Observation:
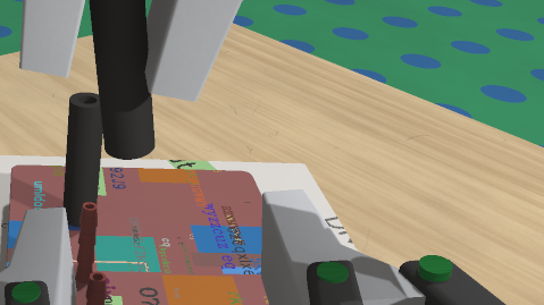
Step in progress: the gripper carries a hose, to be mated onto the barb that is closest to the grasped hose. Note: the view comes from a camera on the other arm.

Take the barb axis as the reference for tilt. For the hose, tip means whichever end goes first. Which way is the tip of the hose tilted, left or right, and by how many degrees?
Right, 10 degrees
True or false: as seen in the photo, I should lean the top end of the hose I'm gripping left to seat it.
False
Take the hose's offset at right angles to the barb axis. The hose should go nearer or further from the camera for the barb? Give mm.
Further, 0.7 mm.
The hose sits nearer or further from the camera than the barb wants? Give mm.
Nearer, 0.7 mm.
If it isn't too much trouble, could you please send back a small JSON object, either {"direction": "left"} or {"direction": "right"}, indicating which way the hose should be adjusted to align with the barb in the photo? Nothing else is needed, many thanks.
{"direction": "left"}
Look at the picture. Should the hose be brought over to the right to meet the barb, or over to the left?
left
